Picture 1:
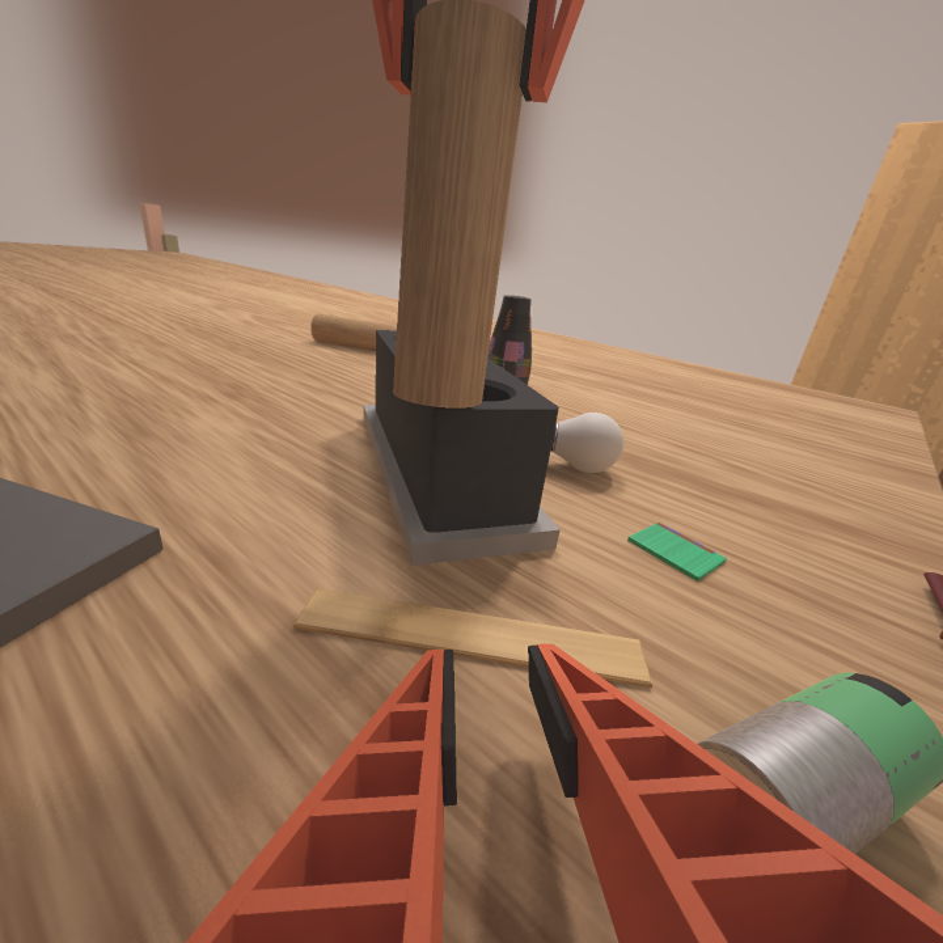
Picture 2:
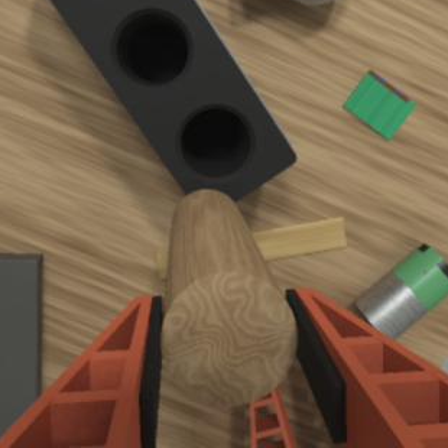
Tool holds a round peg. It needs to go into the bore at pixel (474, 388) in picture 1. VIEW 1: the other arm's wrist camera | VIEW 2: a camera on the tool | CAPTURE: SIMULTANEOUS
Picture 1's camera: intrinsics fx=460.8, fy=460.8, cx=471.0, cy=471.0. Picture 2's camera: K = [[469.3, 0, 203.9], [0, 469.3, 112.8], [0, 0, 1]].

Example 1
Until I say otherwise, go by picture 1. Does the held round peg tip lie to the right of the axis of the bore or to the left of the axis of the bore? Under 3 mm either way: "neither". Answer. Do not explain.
left
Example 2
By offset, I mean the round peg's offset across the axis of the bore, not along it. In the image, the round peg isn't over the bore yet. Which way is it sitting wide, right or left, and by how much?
Left, 12.5 mm
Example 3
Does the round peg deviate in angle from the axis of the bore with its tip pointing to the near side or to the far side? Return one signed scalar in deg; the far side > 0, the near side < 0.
-4
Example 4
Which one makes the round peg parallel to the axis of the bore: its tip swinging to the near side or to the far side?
far side
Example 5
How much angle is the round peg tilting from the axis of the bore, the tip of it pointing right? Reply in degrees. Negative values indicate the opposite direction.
-1
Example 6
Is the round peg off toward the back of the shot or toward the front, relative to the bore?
Toward the front
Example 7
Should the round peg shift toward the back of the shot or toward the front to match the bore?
Toward the back
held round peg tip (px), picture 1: (437, 396)
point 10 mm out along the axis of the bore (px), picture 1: (477, 362)
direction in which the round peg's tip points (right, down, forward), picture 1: [-0.12, 0.92, 0.37]
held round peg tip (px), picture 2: (206, 224)
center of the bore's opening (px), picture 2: (215, 144)
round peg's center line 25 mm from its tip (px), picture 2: (210, 242)
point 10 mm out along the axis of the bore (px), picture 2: (217, 148)
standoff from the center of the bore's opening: 4.4 mm
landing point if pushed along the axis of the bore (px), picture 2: (206, 220)
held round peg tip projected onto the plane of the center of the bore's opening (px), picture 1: (437, 409)
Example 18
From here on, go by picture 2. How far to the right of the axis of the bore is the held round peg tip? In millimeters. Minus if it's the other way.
-4.0
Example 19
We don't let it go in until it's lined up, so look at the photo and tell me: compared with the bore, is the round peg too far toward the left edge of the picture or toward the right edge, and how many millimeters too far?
Toward the left edge, 4.0 mm
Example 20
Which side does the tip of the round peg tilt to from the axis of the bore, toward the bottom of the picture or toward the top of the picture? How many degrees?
4° down
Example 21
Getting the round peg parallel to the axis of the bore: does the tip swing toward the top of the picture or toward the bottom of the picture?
up
